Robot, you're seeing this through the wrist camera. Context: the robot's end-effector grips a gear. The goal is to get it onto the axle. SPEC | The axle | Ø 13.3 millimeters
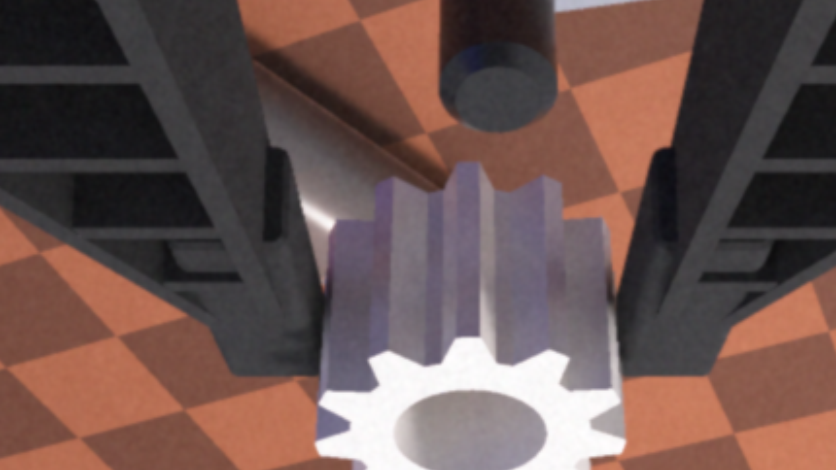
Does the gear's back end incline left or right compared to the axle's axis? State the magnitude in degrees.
0°
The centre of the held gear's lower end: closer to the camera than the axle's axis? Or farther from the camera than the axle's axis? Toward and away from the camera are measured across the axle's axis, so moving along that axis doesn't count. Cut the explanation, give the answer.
Closer
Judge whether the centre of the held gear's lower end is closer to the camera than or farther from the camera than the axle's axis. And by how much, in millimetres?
1 mm closer
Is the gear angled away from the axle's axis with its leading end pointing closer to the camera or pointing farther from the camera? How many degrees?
1° closer
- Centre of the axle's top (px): (498,100)
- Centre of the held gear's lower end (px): (470,265)
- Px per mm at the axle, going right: 9.1
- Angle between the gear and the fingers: 70°
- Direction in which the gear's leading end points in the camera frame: [0.00, -0.84, 0.54]
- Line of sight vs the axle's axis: 42°
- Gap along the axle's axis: 25 mm
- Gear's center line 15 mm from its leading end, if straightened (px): (470,382)
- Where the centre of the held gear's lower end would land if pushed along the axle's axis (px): (470,95)
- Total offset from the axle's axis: 3 mm
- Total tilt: 1°
